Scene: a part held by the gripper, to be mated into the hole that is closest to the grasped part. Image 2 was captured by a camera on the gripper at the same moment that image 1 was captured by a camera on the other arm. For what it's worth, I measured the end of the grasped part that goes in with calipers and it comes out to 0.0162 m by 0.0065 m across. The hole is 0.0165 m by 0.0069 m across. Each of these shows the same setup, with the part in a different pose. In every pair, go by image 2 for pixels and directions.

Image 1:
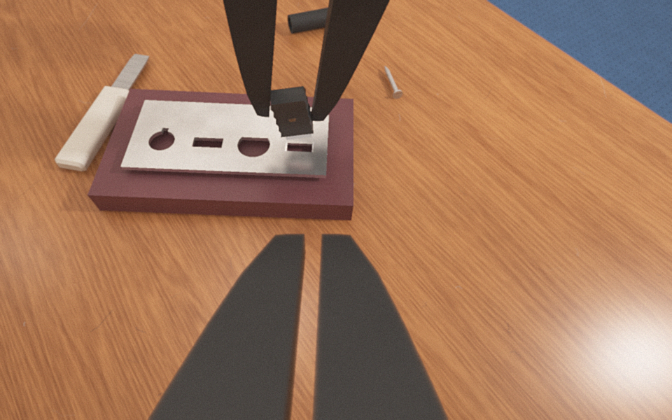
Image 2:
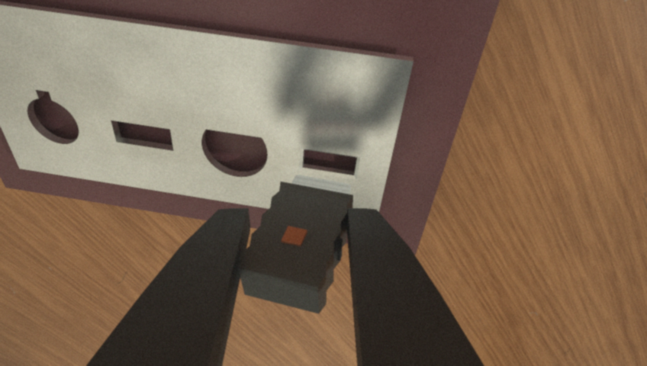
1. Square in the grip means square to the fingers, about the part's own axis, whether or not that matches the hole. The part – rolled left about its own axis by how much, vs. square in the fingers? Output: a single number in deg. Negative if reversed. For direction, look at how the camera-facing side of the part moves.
1

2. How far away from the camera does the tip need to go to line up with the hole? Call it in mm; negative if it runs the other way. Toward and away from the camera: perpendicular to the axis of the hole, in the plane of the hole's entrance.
0.0

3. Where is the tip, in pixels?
(323, 187)

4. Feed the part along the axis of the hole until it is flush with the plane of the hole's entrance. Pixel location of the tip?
(328, 164)

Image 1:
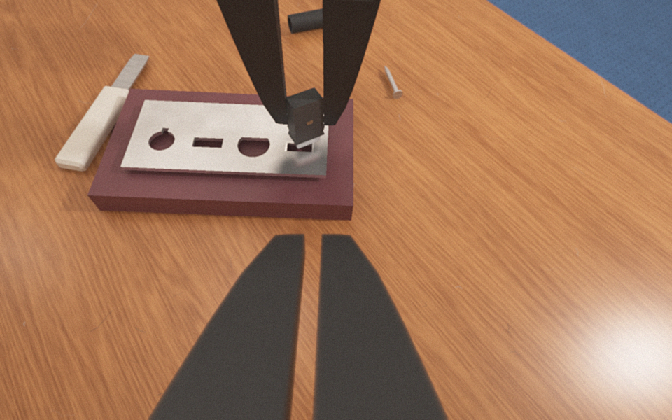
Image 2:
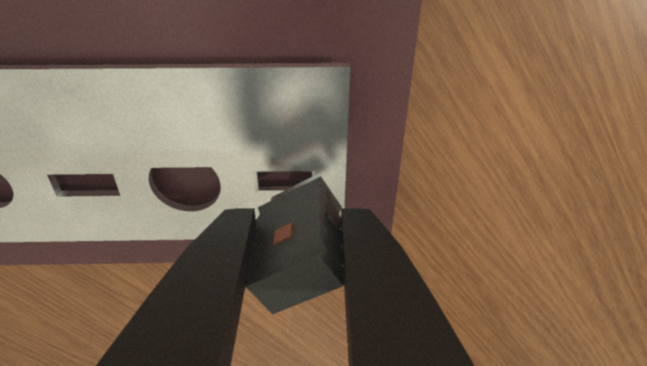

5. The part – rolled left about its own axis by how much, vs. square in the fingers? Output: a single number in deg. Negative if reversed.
30

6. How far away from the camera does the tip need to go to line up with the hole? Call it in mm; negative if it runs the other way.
0.5

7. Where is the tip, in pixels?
(300, 193)

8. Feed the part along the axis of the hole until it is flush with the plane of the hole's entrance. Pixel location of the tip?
(301, 182)
